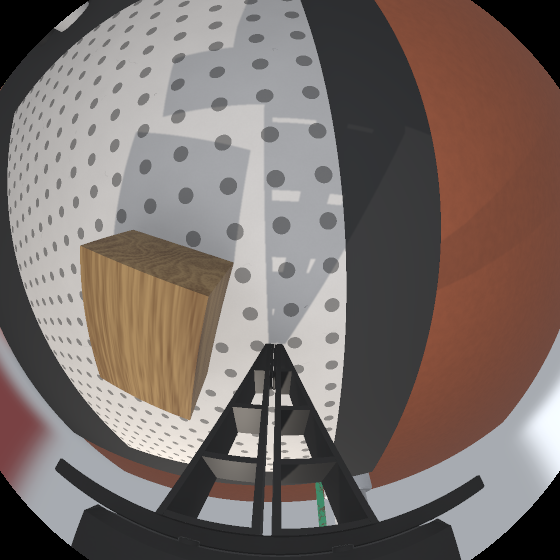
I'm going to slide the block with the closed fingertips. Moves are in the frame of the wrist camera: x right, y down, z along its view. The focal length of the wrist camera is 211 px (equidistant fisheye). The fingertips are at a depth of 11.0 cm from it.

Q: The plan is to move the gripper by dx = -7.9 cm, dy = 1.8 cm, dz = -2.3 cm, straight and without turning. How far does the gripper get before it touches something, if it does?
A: About 2.7 cm
